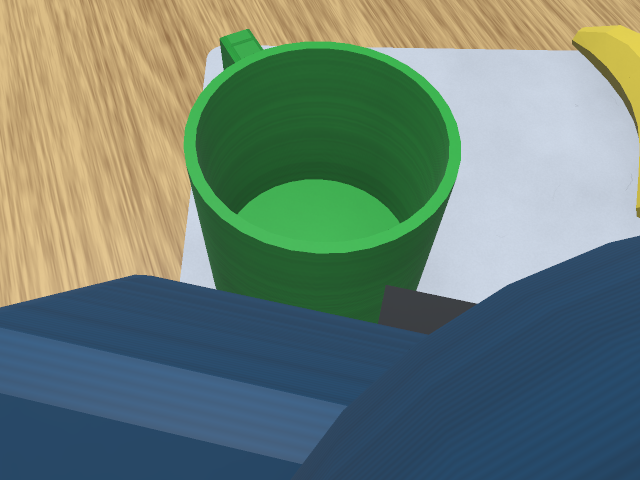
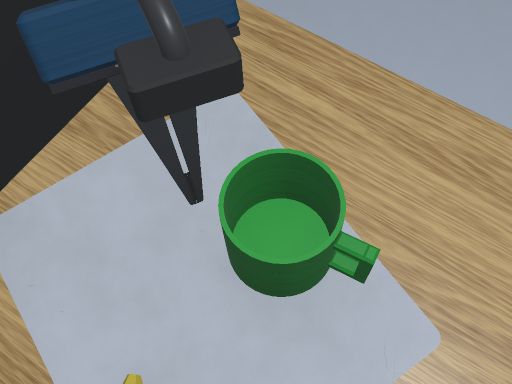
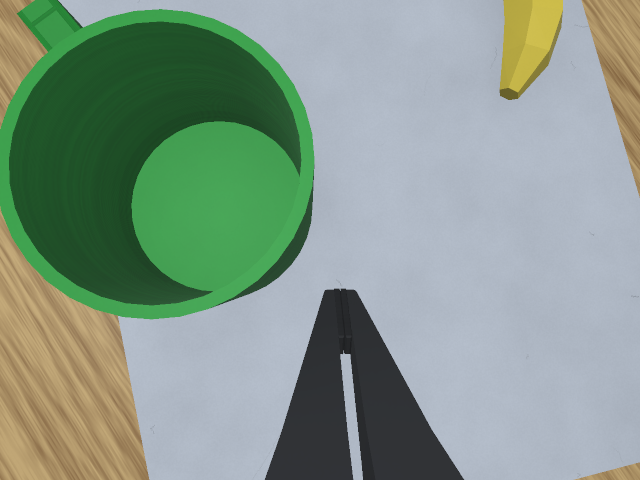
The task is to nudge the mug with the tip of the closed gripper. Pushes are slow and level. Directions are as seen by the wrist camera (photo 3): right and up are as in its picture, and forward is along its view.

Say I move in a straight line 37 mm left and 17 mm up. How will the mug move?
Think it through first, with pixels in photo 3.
The push goes from (339, 296) to (229, 244).
In photo 3, it goes mostly left.
The center of mass is at (192, 181). Projected to the push's height, it's at (180, 171).
The push's line passes below the center of mass.
Pushing left, below the center of mass, turns it clockwise.
Answer: It slides, and turns clockwise by about 10° (seen from above).

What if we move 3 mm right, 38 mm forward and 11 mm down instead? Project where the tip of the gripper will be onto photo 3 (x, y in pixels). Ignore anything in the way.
(341, 309)

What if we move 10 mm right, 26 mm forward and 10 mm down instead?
(362, 311)
